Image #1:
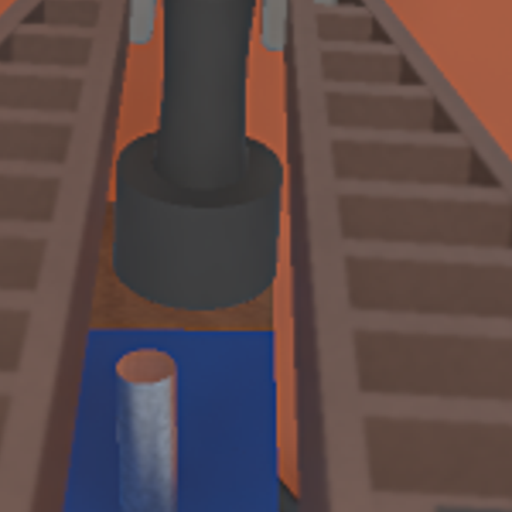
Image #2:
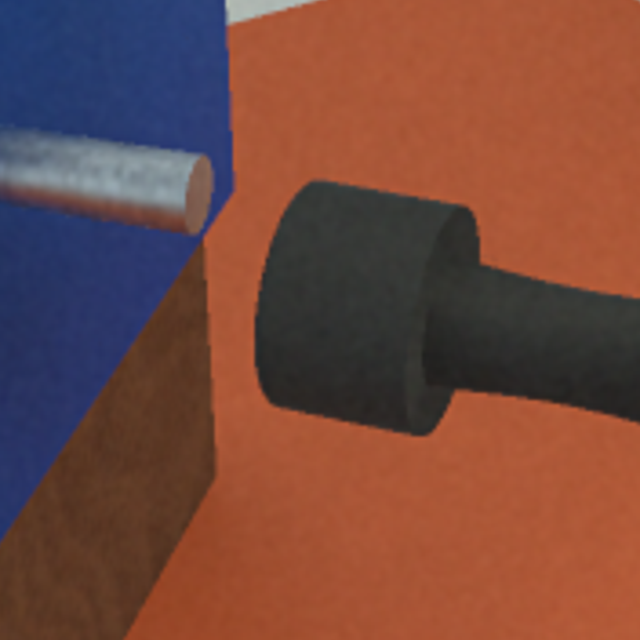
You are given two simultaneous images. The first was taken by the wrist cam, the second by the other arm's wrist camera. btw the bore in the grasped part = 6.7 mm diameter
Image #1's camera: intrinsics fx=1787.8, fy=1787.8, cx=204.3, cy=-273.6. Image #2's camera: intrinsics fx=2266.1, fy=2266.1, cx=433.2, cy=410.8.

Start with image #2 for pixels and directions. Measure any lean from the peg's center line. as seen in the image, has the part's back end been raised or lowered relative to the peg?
it's been lowered.
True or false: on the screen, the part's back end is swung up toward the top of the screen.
False
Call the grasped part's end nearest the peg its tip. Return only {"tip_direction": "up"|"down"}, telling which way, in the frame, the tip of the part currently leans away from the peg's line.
{"tip_direction": "up"}
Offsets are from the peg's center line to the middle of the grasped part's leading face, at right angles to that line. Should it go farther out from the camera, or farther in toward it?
Farther out from the camera, 2.0 mm.
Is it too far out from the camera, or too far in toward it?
Too far in toward the camera, 2.0 mm.
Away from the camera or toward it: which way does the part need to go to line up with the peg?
away
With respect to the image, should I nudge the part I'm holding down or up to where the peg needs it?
up
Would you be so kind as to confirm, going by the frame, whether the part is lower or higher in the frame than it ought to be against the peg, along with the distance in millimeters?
Lower, 6.2 mm
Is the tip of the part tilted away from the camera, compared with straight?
Yes
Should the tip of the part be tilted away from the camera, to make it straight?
No
